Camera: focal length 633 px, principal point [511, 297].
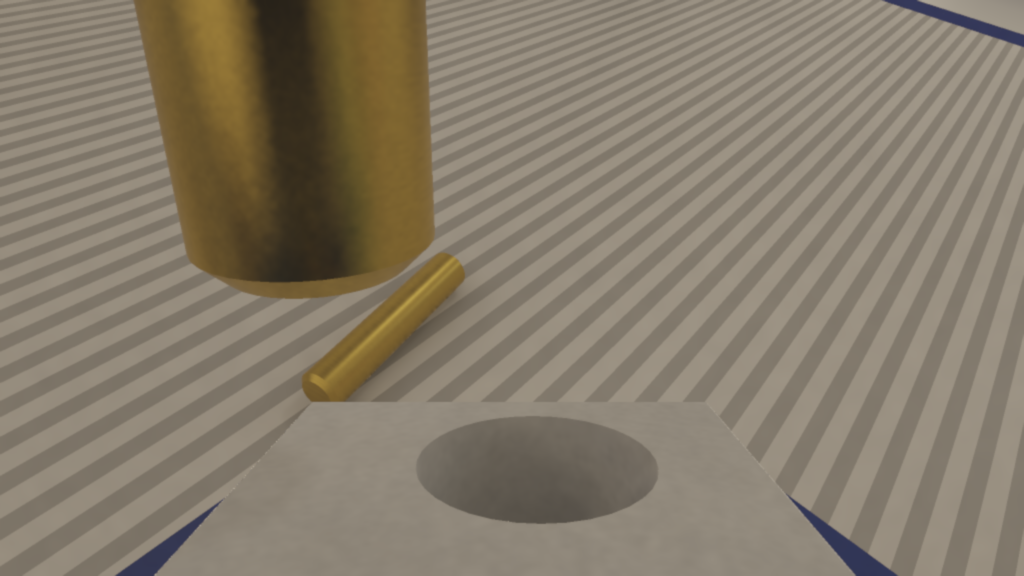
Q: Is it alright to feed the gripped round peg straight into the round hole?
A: No. Tilt the gripped round peg's tail end 13 degrees away from the camera, pivoting on its tip. Shift the gripped round peg 13.4 mm right and 2.0 mm towards the camera. Then push it straight in.
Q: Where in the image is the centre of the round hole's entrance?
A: [536, 459]
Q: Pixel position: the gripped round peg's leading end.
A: [319, 262]
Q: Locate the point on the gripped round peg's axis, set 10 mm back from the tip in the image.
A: [299, 94]
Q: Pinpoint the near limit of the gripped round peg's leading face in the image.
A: [305, 298]
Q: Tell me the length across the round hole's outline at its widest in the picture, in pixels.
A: 242 px
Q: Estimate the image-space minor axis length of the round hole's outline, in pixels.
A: 107 px
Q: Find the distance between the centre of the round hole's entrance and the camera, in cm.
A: 4.3 cm
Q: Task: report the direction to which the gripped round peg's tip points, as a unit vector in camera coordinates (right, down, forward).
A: [-0.01, 0.91, 0.40]
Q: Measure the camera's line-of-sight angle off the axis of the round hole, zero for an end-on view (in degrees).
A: 65 degrees
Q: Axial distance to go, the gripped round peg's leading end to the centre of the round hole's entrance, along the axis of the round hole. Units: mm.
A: 13.0 mm
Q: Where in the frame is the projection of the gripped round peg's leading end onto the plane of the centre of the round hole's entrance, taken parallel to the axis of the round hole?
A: [330, 458]
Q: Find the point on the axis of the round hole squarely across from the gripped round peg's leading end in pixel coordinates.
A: [537, 263]
